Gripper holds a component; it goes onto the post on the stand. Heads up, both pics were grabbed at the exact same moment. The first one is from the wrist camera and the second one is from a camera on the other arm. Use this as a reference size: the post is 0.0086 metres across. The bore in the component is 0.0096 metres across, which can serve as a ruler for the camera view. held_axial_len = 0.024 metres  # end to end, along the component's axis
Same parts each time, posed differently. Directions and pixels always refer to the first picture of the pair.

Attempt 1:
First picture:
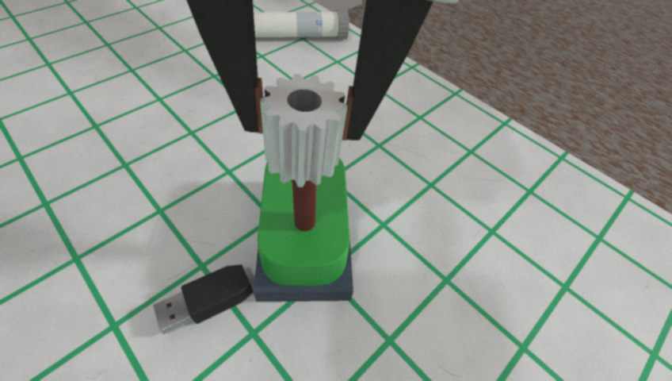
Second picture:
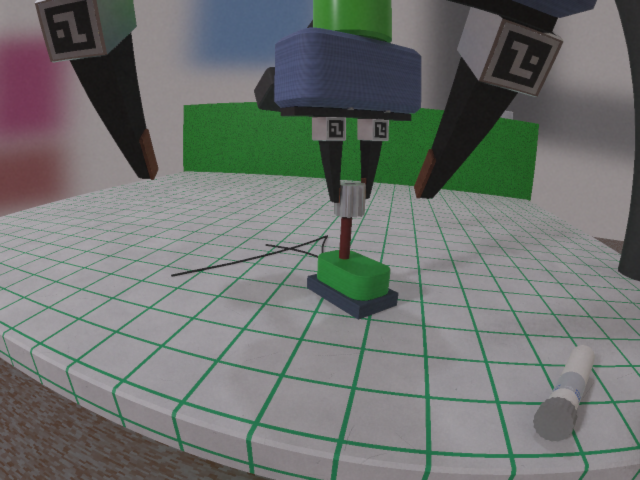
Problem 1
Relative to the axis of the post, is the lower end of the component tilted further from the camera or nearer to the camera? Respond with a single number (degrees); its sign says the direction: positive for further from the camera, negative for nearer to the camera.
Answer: +1
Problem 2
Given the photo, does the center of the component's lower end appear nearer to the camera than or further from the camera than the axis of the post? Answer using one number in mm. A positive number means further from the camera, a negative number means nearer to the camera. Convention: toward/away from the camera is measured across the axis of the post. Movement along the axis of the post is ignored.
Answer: +2
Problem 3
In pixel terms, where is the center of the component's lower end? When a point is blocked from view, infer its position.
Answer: (302, 157)
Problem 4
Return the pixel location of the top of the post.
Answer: (304, 168)
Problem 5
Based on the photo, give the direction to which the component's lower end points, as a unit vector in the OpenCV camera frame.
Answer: [-0.10, 0.60, 0.80]

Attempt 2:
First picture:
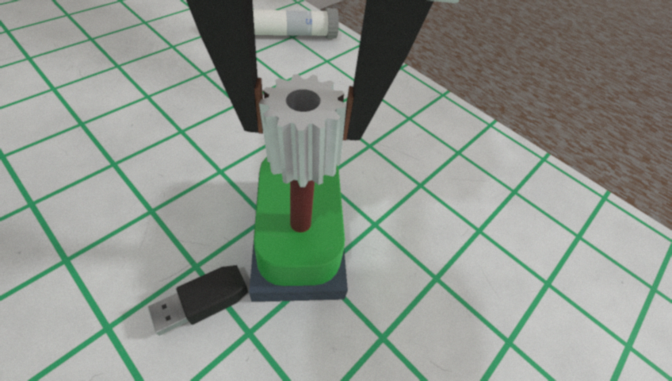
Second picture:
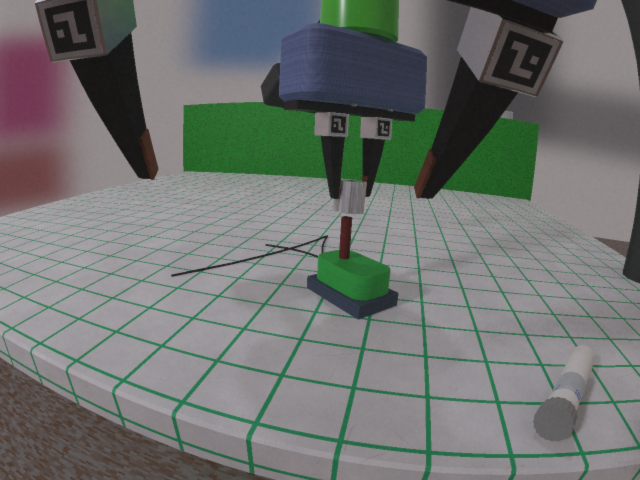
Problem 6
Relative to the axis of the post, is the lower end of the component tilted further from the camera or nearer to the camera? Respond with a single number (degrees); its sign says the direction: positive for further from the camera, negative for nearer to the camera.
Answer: 0
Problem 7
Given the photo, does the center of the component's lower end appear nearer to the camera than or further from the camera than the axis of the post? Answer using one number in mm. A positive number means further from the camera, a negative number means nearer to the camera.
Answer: +2
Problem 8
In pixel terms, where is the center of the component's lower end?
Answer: (304, 158)
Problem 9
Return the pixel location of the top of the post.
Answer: (302, 172)
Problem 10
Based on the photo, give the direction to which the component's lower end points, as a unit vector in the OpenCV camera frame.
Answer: [-0.06, 0.60, 0.80]

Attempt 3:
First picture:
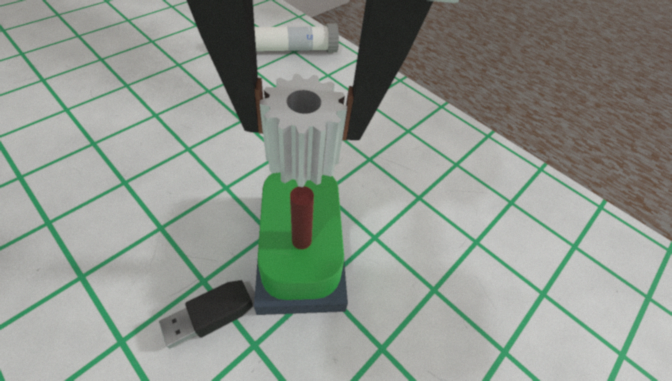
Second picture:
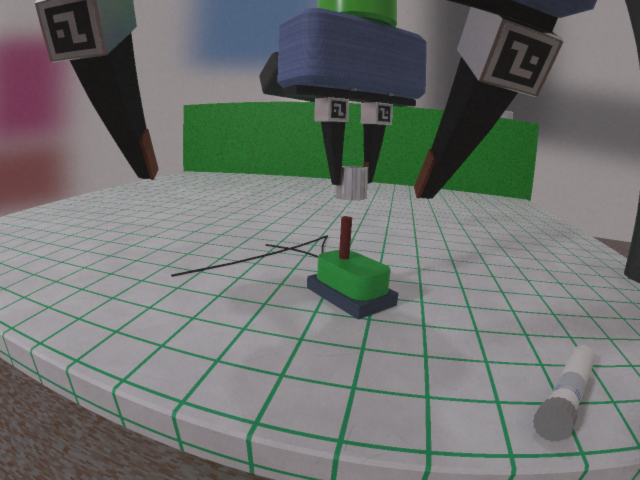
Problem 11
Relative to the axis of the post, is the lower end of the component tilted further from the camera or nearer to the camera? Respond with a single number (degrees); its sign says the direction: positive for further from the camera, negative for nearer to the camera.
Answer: +2
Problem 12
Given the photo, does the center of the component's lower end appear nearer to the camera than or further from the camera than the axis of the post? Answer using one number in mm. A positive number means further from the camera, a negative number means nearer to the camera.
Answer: +4
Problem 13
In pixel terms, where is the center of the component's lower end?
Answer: (302, 157)
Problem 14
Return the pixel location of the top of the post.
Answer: (301, 195)
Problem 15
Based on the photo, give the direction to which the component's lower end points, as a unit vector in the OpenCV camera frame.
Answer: [-0.09, 0.57, 0.82]
